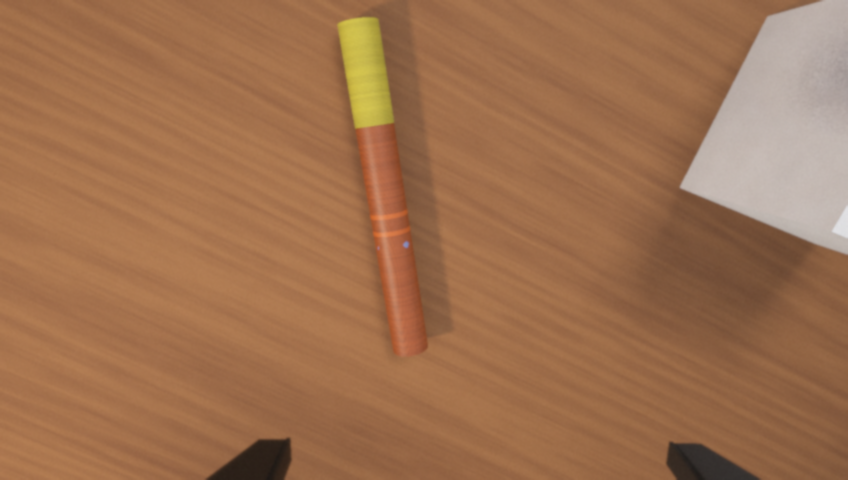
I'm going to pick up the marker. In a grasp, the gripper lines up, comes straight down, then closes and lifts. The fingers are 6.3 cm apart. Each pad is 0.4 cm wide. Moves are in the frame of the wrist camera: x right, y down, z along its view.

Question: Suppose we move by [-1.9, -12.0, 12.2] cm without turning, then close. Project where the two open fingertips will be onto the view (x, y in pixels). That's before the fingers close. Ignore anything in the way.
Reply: [320, 27] and [477, 29]

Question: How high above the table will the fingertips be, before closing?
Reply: 0.4 cm

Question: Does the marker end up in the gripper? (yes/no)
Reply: yes
